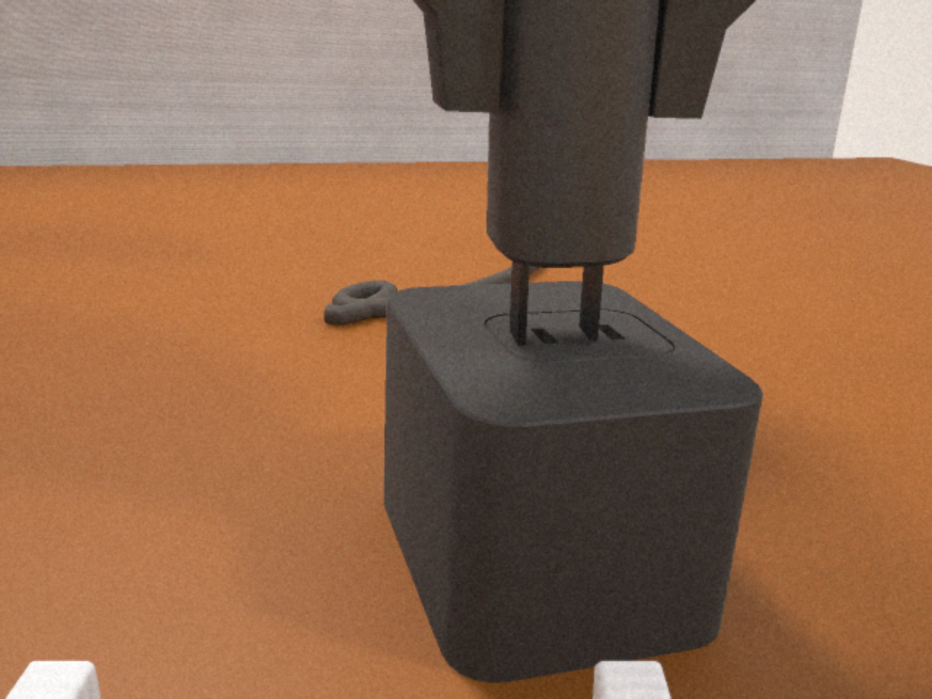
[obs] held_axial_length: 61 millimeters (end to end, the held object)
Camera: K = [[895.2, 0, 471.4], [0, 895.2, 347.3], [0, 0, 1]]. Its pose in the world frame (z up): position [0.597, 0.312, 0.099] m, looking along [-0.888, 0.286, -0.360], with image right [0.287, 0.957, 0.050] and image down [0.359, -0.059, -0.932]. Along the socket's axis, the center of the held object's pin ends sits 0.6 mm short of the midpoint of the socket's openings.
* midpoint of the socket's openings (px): (577, 333)
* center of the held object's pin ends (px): (552, 337)
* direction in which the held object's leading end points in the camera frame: [-0.02, 0.91, 0.41]
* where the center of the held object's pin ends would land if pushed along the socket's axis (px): (552, 340)

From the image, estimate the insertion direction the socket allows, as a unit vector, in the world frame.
[0.00, 0.00, -1.00]

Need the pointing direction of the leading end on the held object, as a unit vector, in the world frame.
[-0.04, 0.05, -1.00]

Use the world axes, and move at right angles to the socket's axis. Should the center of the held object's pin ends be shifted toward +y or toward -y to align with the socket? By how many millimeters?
5.7 mm +y

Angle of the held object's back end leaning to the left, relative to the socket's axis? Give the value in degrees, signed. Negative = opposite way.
1

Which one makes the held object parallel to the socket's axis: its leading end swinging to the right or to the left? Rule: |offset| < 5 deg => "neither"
neither

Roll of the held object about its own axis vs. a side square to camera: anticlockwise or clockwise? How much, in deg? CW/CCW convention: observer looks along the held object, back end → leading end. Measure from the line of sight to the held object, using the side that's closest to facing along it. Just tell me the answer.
16 deg anticlockwise

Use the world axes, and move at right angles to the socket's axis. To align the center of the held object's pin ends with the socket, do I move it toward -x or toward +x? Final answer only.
-x

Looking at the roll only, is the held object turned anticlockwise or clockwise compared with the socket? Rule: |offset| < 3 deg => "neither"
clockwise

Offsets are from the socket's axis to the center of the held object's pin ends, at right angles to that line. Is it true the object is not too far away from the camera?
Yes

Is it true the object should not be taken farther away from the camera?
No

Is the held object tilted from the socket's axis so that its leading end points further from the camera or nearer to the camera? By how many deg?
3 deg further

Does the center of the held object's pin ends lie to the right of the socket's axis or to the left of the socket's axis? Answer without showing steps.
left

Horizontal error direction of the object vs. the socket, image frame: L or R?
L
